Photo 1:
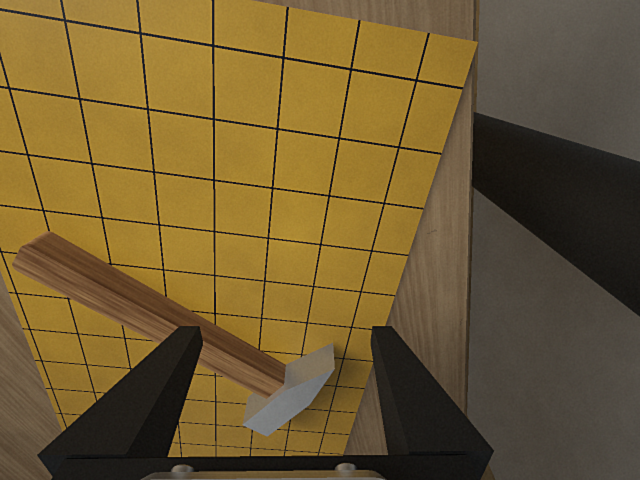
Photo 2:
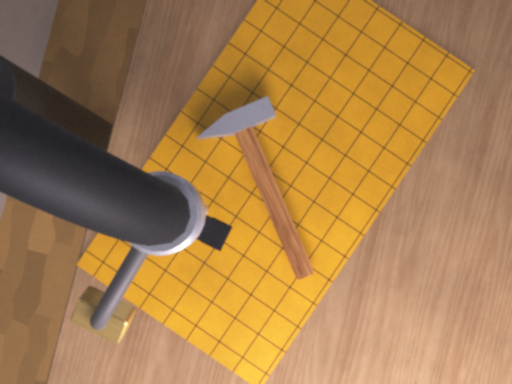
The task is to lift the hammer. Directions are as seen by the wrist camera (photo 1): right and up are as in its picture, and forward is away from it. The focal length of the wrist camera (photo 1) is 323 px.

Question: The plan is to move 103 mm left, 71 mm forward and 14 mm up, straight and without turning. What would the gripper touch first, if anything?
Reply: The hammer

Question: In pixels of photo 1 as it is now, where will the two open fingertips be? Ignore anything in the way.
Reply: [72, 276] and [180, 276]

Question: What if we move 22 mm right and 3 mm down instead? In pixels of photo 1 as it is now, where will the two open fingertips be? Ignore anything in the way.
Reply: [260, 342] and [430, 342]

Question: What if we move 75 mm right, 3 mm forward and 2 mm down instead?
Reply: [398, 338] and [562, 337]

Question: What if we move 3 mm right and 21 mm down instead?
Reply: [208, 389] and [378, 388]

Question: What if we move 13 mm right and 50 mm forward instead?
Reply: [261, 306] and [381, 306]

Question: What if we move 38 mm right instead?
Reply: [303, 334] and [472, 334]

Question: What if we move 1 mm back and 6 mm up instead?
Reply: [200, 317] and [371, 317]

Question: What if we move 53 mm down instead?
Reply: [201, 476] and [371, 474]
